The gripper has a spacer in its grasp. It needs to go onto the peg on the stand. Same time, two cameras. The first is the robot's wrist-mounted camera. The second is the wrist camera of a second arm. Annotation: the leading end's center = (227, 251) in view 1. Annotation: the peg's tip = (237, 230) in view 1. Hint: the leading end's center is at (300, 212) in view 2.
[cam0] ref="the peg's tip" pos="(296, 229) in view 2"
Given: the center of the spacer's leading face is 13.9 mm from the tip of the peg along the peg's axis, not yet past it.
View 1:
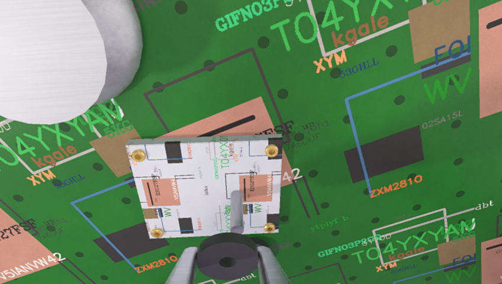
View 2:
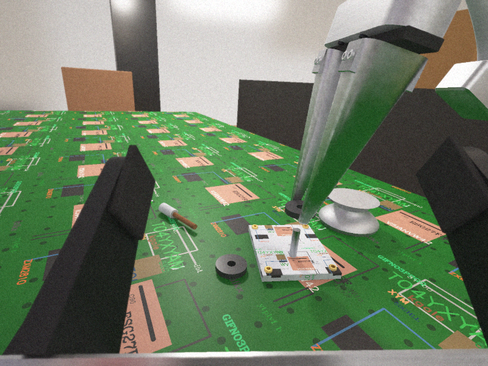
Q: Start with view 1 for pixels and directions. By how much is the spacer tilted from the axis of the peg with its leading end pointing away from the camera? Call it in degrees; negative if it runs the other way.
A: -3

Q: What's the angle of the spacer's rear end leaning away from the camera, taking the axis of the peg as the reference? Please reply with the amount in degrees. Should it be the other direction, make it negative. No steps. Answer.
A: 3

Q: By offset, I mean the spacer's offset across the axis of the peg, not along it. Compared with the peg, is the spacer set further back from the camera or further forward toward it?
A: Further forward

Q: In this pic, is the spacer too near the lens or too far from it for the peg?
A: Too near

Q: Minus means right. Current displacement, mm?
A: 4.2 mm

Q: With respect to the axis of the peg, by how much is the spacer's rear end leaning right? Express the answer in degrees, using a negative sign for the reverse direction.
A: 1

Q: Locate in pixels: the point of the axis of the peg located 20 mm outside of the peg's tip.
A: (237, 267)

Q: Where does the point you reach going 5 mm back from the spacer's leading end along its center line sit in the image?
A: (227, 262)

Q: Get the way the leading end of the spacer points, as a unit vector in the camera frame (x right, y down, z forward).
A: [-0.07, -0.56, 0.83]

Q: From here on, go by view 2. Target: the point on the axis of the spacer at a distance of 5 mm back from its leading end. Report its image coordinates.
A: (300, 206)

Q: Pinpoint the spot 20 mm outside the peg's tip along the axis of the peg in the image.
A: (300, 207)

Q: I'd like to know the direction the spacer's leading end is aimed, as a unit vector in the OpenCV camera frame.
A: [-0.02, 0.93, 0.37]

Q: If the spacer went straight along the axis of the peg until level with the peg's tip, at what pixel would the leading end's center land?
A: (298, 227)

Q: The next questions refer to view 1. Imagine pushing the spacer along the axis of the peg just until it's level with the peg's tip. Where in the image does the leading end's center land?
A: (228, 227)
